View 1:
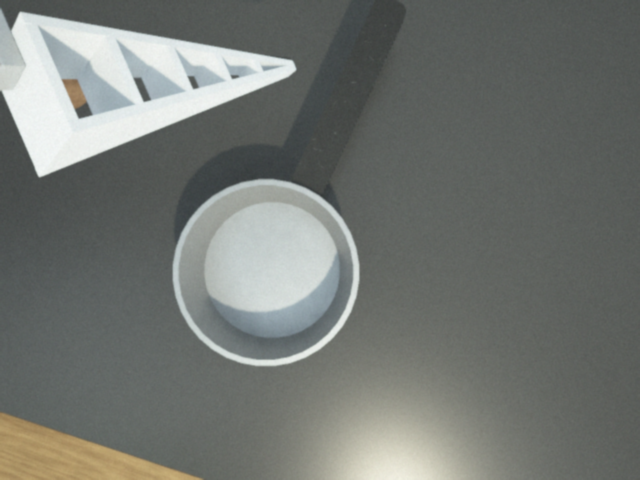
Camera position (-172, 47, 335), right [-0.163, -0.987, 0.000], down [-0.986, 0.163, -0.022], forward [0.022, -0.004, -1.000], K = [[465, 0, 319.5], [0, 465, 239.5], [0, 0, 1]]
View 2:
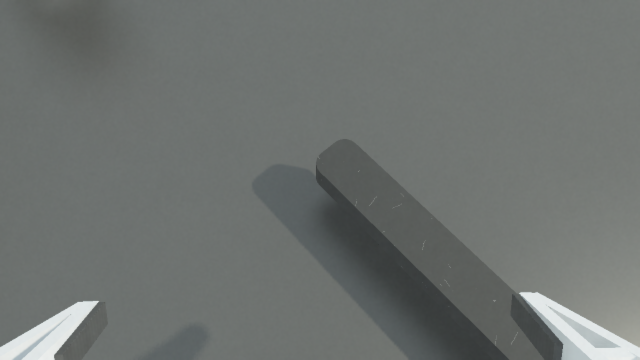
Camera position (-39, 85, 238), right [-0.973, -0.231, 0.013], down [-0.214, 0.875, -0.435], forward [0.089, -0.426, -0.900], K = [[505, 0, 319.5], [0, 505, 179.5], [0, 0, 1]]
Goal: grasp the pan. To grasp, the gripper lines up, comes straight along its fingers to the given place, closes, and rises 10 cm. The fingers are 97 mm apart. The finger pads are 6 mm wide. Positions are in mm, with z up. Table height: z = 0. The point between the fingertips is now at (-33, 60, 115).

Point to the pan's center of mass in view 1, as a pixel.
(278, 253)
